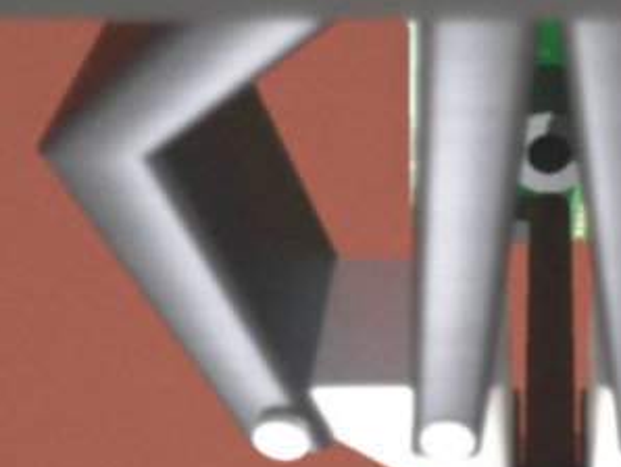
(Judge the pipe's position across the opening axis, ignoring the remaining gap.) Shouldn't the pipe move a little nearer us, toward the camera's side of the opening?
Yes
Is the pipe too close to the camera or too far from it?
Too far
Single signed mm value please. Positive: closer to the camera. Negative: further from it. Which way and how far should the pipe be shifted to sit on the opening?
4.2
